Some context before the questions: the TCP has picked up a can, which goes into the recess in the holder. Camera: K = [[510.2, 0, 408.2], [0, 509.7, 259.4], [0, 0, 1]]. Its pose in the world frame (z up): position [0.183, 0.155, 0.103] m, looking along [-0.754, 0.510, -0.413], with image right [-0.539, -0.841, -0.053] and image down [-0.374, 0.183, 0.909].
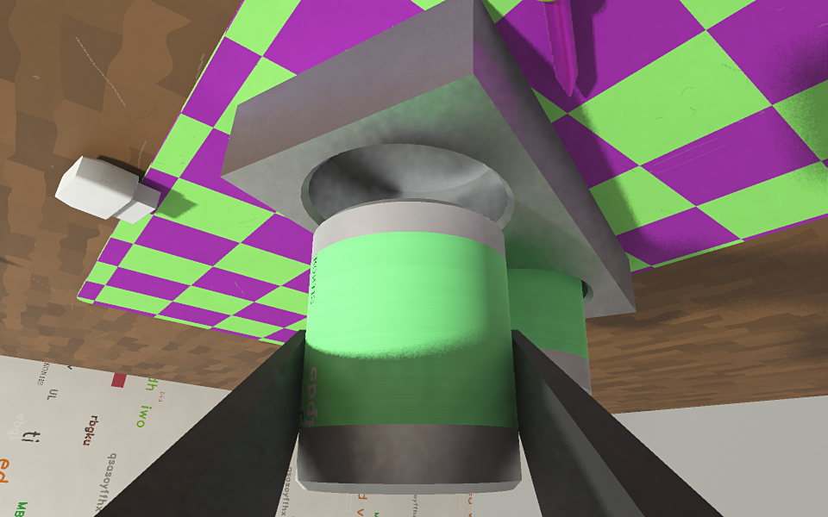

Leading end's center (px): [408, 239]
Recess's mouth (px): [407, 209]
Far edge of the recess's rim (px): [404, 251]
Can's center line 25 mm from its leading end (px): [408, 322]
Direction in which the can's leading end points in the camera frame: [0.00, -0.93, 0.36]
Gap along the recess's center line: 10.1 mm
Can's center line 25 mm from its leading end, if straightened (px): [403, 320]
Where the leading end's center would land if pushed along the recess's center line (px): [410, 209]
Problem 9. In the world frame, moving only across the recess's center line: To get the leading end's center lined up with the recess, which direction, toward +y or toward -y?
+y
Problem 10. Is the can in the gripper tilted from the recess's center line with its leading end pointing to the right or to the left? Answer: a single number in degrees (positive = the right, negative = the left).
-3
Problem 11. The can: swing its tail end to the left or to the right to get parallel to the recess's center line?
Left
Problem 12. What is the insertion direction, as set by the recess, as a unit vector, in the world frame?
[0.00, 0.00, -1.00]
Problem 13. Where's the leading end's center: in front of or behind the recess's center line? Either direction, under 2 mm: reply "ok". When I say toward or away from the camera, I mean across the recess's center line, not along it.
ok
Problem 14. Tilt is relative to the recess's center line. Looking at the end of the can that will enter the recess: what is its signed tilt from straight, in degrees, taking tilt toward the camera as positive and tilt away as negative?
3°
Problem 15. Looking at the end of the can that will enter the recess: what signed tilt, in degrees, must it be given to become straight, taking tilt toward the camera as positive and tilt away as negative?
-3°
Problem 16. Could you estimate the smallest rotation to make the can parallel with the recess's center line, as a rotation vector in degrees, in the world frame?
[-1, 4, 0]
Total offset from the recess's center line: 1.0 mm
